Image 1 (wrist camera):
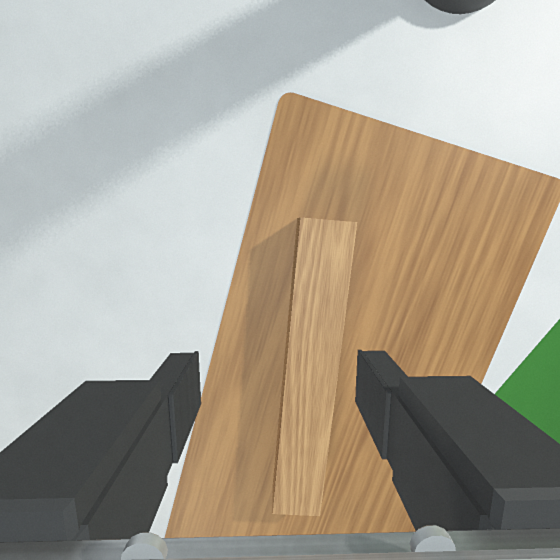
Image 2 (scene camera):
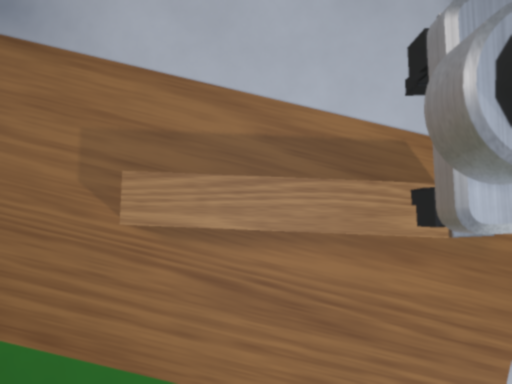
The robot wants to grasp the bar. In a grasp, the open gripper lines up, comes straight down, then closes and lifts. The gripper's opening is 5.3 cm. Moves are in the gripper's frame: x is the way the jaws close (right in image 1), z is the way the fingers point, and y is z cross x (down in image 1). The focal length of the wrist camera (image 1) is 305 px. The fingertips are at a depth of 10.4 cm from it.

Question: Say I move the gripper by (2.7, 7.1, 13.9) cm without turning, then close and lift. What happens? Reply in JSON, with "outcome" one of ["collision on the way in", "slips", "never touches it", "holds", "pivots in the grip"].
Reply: {"outcome": "holds"}
